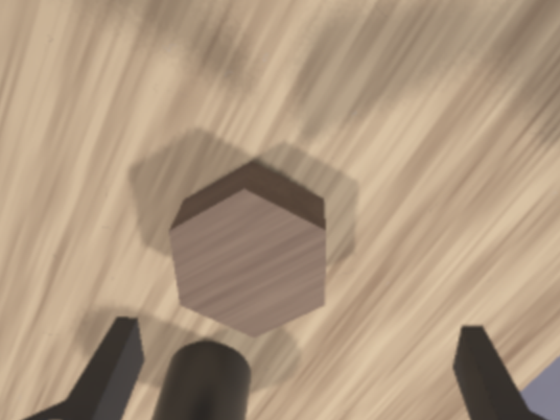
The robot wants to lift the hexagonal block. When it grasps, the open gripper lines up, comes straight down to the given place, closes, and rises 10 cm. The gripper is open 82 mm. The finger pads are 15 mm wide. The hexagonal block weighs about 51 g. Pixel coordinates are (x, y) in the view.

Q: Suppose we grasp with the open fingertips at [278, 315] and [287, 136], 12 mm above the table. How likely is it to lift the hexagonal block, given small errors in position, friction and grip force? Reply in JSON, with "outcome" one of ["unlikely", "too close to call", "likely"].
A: {"outcome": "too close to call"}
